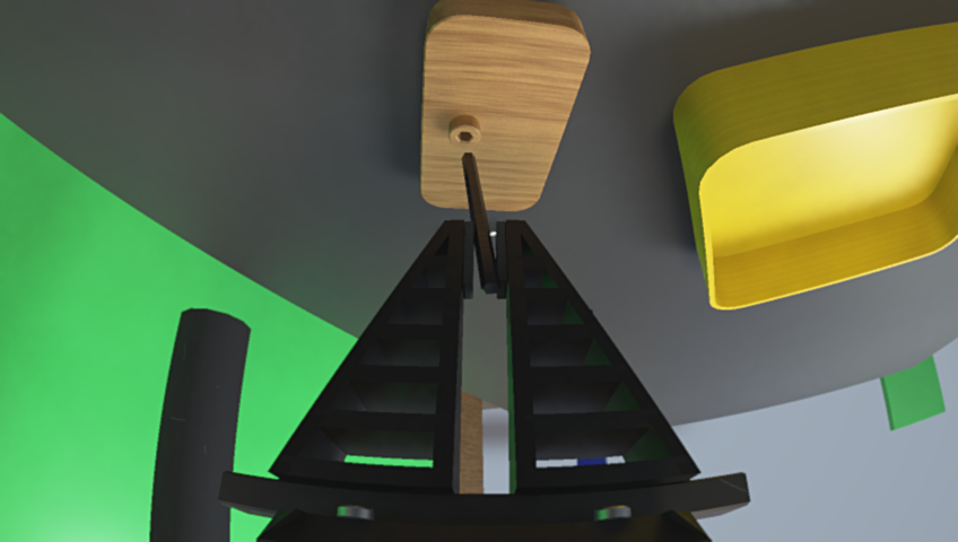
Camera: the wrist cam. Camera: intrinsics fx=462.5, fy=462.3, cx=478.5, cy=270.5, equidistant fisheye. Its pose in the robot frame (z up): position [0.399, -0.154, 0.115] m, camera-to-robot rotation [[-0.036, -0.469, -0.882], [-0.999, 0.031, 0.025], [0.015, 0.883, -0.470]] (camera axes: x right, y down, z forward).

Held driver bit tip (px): (468, 157)
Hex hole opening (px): (464, 137)
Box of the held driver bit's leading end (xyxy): [461, 151, 474, 162]
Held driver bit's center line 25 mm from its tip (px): (476, 204)
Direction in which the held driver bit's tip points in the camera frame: [-0.10, -0.66, 0.74]
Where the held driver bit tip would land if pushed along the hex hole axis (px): (468, 138)

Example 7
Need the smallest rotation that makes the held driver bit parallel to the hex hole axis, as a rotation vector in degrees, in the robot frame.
[-6, -20, 0]

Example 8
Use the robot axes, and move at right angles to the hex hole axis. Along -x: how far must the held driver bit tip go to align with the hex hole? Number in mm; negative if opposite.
-0.4

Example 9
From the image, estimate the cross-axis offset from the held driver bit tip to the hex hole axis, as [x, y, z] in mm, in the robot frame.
[0.4, 1.0, 0.0]

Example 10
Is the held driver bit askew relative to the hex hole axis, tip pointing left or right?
Left

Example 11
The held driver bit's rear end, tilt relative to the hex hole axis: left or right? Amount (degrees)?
4° right

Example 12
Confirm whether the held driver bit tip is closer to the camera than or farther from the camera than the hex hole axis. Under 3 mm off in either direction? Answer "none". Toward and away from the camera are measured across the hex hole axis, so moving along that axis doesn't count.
none

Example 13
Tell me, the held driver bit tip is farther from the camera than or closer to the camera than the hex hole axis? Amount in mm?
0.4 mm farther

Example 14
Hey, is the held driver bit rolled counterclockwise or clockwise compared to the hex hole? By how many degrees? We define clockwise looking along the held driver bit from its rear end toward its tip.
Hard to tell from this view: somewhere between 7° clockwise and 22° counterclockwise. A closer look or another angle would help.

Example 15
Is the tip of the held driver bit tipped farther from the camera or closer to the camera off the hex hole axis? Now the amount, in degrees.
20° farther

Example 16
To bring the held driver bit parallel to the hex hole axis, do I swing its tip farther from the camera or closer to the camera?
Closer

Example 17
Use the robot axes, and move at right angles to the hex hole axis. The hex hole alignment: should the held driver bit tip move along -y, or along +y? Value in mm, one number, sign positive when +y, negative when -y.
1.0
